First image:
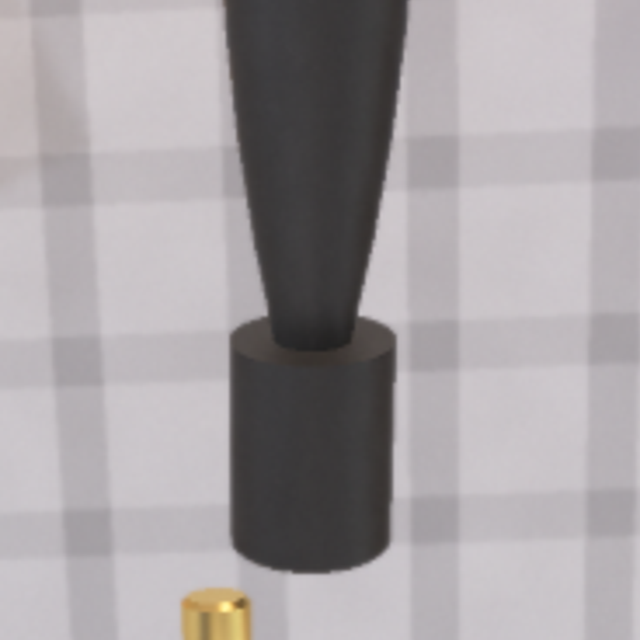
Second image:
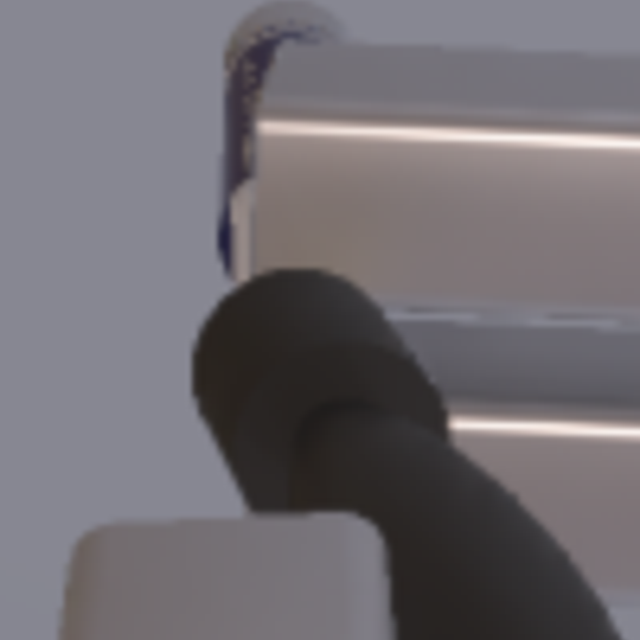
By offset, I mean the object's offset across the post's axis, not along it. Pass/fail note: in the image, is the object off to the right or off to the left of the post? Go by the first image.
Off to the right

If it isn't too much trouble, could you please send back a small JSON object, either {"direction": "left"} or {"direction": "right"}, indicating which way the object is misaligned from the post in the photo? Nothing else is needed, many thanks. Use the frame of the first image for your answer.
{"direction": "right"}

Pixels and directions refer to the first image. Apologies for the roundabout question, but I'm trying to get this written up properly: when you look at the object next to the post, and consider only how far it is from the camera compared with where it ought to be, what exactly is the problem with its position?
It's too far from the camera

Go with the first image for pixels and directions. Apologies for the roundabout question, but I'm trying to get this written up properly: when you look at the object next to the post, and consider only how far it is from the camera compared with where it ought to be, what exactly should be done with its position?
Move it closer to the camera

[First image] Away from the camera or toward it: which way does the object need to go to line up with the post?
toward

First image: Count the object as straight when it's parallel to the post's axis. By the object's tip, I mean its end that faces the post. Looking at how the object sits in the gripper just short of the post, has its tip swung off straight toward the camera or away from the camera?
Its tip has swung 9° away from the camera.

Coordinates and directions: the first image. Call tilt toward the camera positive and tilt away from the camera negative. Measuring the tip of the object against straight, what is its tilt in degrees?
-9°
